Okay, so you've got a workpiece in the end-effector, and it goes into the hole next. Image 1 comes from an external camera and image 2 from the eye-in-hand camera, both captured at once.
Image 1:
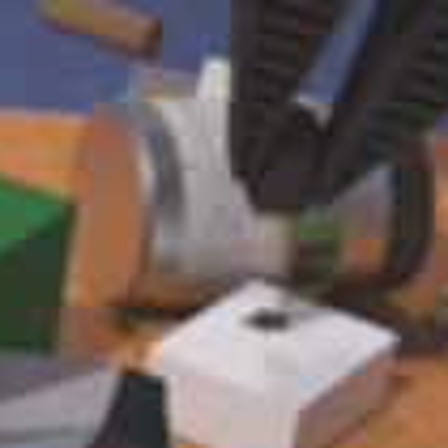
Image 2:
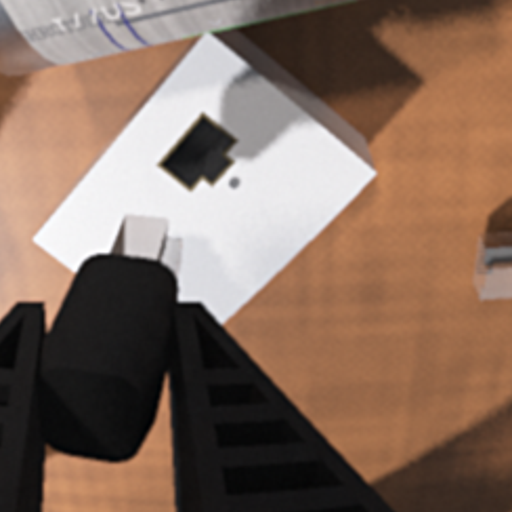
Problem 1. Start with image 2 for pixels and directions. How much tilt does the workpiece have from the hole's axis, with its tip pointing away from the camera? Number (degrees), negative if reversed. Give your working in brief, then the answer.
If it were straight, the workpiece would be seen about 30° from end-on
It's seen about 32° from end-on
Its tail end leans 32 - 30 = 2° away from the camera, so its tip points towards the camera
Answer: -2
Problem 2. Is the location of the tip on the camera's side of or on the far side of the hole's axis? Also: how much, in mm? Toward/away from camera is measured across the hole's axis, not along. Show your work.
Image 2: tip at [146, 248], hole at [196, 153]
Image 1: tip at [262, 258], hole at [265, 320]
Let g be the gap along the axis, d the offset away from image 2's camera, and s the offset to the right in image 2
s ≈ -3.2 mm
In image 2 it looks 16.0 mm out along the axis: 0.37 g + 0.93 d + 0.03 s = 16.0
In image 1 it looks 14.0 mm out along the axis: 0.9 g - 0.43 d = 14.0
Solving: g = 20.0 mm, d = 9.3 mm
Answer: 9.3 mm to the far side
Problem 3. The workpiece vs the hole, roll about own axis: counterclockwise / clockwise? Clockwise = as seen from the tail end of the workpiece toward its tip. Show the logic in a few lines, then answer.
Across its tip, its midline runs from [117, 244] to [174, 251]
Matched to the hole, that would run from [123, 230] to [168, 264]
So it's rolled about 36° counterclockwise
Answer: Counterclockwise
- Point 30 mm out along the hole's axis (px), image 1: [286, 206]
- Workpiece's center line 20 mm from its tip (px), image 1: [277, 182]
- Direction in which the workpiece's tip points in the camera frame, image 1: [-0.09, 0.91, 0.39]
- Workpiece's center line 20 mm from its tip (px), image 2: [120, 326]
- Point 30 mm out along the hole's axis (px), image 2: [174, 233]
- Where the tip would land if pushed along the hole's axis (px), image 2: [164, 194]
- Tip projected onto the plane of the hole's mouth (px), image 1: [248, 334]
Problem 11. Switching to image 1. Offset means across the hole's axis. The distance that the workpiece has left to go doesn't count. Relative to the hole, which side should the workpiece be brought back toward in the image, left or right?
Right
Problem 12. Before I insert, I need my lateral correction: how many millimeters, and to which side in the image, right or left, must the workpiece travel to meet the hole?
3.2 mm, right
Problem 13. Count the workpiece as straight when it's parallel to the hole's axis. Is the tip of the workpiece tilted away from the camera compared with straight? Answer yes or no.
yes
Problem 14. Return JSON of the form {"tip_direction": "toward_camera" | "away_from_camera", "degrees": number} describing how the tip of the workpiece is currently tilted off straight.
{"tip_direction": "away_from_camera", "degrees": 2}
